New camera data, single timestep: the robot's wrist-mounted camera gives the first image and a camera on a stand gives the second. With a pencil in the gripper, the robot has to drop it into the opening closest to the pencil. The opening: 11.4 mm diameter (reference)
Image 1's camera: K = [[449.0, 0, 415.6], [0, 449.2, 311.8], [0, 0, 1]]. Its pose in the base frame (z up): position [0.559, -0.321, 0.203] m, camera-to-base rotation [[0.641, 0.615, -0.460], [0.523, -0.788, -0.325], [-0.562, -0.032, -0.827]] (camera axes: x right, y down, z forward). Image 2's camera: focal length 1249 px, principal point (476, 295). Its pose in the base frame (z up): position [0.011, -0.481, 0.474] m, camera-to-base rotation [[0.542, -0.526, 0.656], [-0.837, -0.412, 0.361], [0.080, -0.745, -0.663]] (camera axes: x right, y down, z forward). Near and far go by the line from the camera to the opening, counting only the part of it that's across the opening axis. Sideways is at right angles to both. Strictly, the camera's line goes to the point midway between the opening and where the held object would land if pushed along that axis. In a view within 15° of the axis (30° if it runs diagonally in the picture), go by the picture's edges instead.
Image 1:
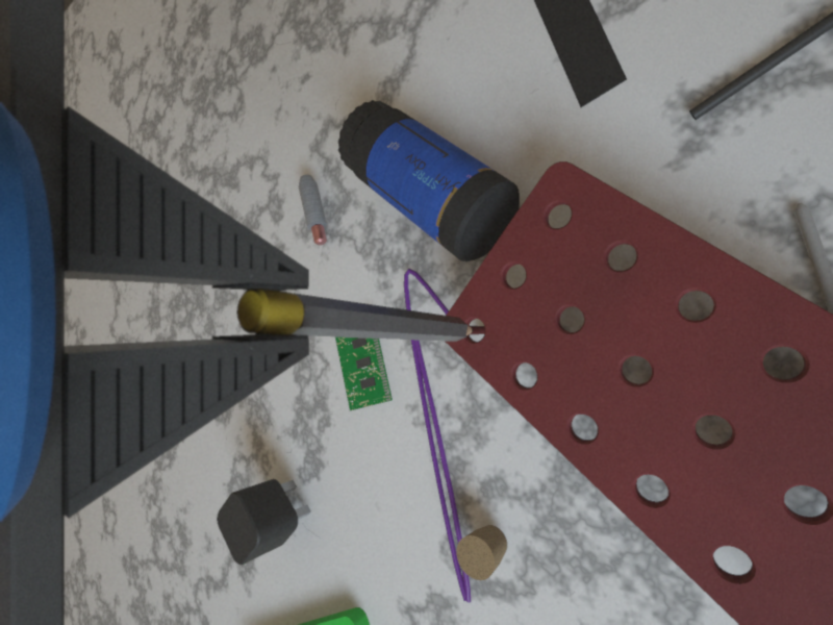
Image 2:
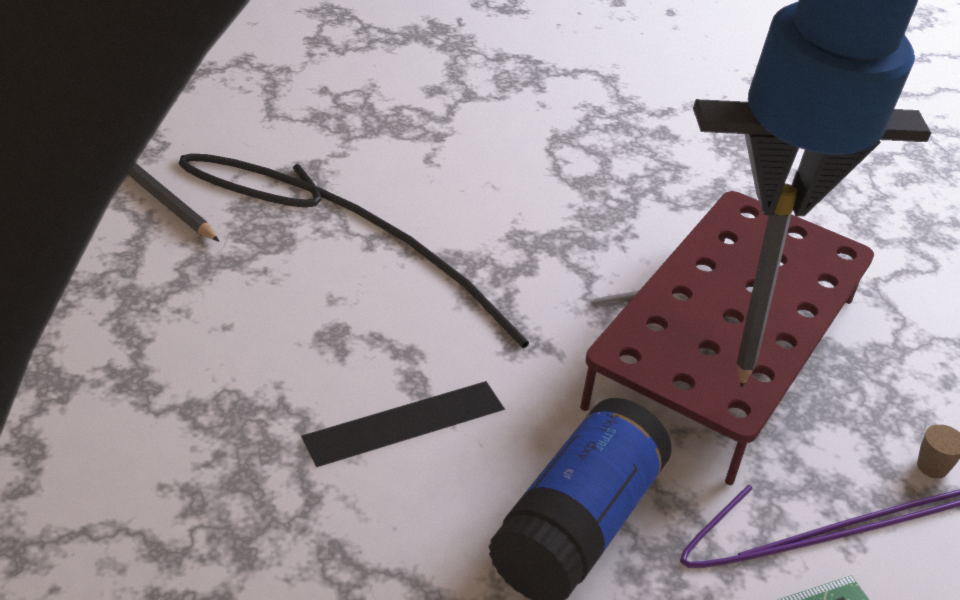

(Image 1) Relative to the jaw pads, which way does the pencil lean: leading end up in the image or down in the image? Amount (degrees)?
down, 4°

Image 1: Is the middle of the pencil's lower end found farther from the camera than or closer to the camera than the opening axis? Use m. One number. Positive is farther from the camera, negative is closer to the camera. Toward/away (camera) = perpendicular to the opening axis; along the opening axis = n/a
-0.005

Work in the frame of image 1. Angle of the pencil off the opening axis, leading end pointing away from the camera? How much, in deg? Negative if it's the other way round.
4

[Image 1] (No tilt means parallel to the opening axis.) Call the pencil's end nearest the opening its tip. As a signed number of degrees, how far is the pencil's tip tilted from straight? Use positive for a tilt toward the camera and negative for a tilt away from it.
-4°

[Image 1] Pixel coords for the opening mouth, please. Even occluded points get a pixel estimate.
(473, 330)

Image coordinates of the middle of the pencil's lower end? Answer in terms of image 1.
(472, 330)

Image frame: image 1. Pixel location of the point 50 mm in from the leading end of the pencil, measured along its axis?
(416, 325)

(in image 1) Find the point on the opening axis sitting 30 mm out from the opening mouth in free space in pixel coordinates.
(441, 330)

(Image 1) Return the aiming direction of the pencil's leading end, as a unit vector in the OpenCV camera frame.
[0.51, 0.07, 0.86]

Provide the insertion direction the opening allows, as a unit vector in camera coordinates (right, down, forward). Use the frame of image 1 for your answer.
[0.56, 0.03, 0.83]

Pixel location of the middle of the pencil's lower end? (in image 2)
(741, 386)

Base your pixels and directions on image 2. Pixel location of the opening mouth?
(738, 408)

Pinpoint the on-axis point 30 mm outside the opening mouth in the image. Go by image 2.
(751, 368)

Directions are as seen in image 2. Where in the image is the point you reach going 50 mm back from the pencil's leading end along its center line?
(758, 312)

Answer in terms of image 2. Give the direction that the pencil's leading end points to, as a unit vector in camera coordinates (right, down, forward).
[-0.03, 0.79, 0.62]

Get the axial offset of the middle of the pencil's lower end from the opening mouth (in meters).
0.011 m

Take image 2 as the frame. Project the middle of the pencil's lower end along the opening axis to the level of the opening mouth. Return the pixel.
(736, 401)

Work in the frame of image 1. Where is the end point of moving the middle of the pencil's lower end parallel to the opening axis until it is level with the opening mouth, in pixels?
(482, 330)

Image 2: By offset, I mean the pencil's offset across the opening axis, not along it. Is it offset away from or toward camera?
Away
